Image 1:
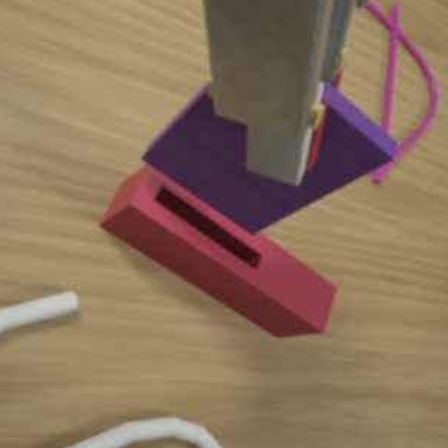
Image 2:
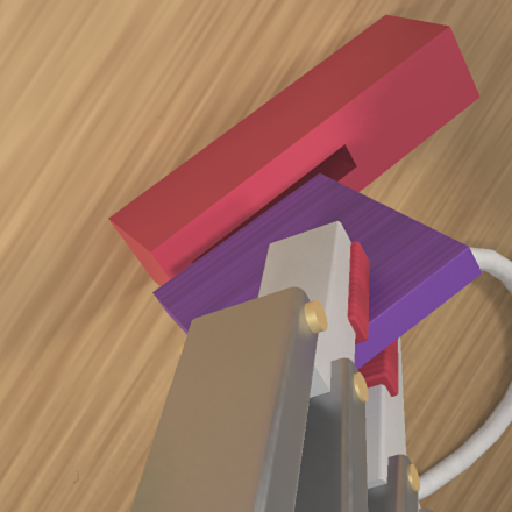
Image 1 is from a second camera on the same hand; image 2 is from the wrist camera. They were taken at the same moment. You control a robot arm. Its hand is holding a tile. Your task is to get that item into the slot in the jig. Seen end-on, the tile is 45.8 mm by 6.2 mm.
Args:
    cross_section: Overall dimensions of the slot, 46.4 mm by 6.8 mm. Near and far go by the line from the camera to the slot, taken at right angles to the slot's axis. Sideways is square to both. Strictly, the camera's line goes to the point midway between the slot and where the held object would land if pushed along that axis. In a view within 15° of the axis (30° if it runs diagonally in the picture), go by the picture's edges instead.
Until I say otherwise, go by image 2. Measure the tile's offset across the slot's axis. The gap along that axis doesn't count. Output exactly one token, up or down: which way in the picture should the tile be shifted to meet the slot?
up

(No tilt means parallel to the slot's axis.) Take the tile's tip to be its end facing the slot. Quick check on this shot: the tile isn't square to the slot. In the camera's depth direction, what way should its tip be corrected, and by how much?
Toward the camera, 4°

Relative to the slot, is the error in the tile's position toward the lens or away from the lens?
Toward the lens
